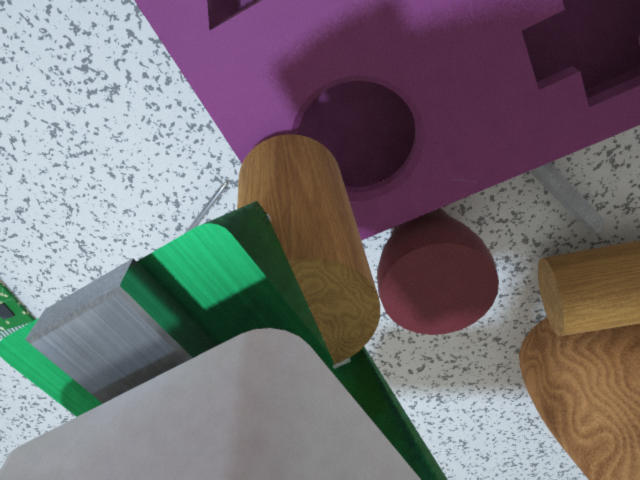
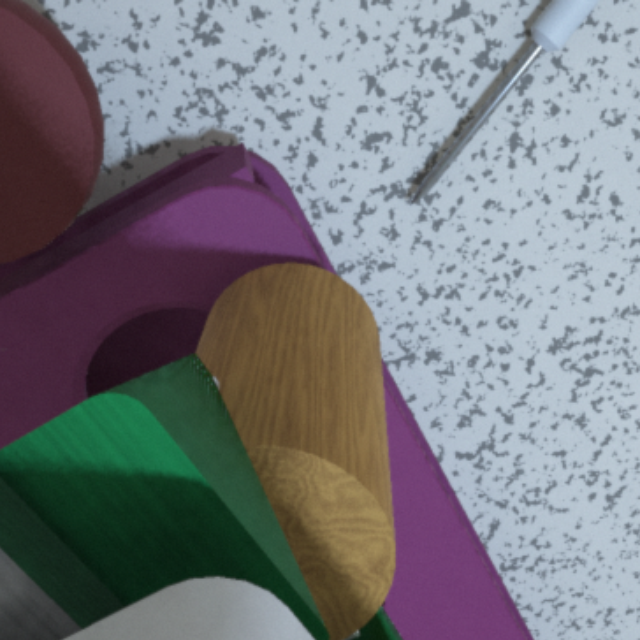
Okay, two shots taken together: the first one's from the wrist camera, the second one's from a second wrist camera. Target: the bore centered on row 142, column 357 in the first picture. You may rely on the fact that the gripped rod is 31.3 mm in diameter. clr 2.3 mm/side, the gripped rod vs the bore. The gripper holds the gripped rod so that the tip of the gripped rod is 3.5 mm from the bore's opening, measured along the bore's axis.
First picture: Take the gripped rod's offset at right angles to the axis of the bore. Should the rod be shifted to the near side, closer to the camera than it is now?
Yes
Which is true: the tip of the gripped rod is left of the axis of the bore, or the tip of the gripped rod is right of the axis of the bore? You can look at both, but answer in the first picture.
left
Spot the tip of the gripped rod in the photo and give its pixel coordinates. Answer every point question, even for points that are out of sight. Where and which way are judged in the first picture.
(289, 182)
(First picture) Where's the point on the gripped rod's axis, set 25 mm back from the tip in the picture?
(295, 225)
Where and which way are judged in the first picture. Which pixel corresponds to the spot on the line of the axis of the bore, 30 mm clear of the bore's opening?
(361, 190)
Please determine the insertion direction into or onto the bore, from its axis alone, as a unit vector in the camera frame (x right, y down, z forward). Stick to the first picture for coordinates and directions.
[0.01, -0.56, 0.83]
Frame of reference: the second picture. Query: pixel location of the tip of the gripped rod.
(291, 347)
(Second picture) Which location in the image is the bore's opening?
(181, 402)
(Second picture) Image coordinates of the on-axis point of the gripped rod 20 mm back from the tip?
(285, 399)
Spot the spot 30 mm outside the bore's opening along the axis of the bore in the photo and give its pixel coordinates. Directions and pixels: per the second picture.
(176, 490)
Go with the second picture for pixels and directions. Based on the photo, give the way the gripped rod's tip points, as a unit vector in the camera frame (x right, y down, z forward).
[0.03, -0.48, 0.87]
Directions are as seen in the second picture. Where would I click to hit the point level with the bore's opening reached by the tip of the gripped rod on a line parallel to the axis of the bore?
(290, 340)
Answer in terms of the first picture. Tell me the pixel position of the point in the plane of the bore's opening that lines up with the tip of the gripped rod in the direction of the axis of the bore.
(290, 177)
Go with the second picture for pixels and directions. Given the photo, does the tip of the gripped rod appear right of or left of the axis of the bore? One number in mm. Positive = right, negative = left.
20
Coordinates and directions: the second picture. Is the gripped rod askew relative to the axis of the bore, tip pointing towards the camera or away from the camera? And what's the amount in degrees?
0°
